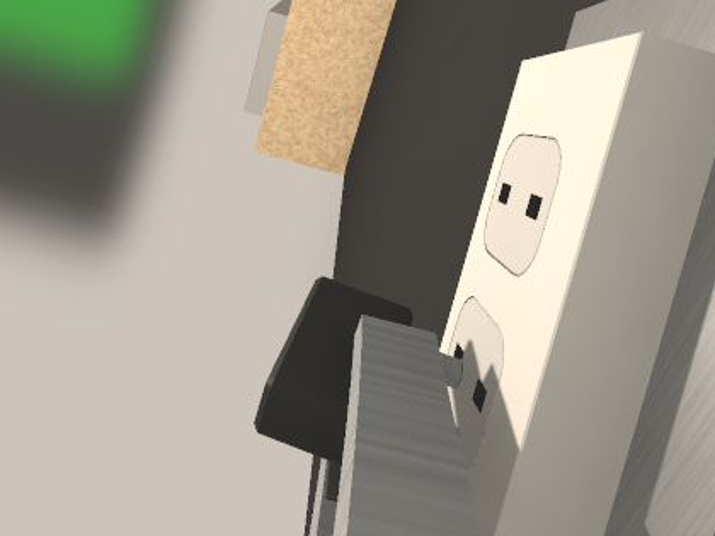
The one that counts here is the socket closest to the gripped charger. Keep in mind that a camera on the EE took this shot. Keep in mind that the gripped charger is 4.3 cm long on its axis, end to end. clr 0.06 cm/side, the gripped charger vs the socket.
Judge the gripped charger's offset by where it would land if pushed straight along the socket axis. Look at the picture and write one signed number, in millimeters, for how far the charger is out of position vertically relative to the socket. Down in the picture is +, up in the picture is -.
+8 mm

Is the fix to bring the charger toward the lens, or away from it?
Away from the lens, 5 mm.

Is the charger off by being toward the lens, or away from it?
Toward the lens, 5 mm.

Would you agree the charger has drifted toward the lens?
Yes

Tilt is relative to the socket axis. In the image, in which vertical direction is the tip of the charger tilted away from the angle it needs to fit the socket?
Down

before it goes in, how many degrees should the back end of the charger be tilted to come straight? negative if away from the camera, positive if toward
+7°

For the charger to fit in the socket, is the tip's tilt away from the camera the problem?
No

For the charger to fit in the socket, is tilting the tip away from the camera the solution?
Yes
